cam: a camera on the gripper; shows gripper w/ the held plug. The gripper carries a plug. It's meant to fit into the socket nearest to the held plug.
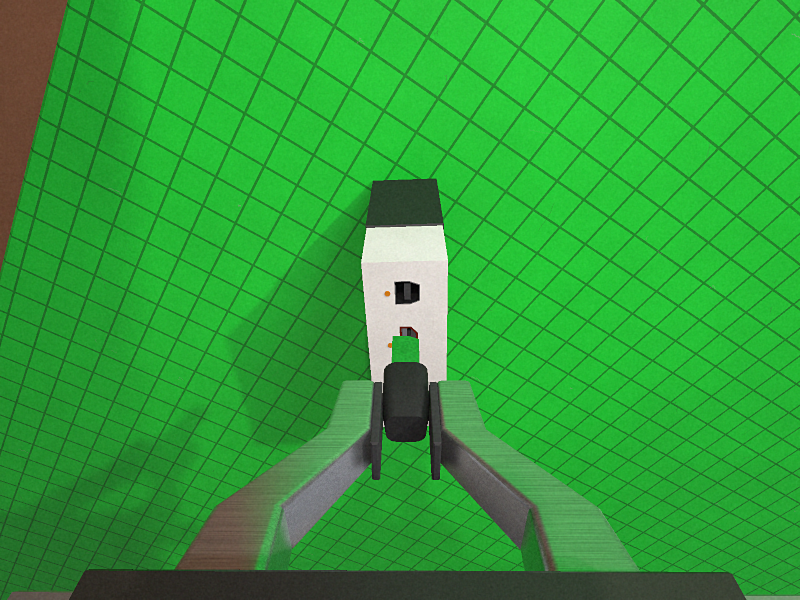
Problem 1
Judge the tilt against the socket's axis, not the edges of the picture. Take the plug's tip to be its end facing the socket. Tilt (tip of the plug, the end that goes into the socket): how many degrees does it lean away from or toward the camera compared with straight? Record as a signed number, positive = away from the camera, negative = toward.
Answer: -3°

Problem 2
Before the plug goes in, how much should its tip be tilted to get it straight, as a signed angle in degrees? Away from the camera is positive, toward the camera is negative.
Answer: +3°

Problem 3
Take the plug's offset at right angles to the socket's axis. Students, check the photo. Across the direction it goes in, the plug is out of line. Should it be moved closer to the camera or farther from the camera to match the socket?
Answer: Farther

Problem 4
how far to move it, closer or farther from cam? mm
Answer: farther, 2.6 mm

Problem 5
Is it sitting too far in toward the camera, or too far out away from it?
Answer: Too far in toward the camera
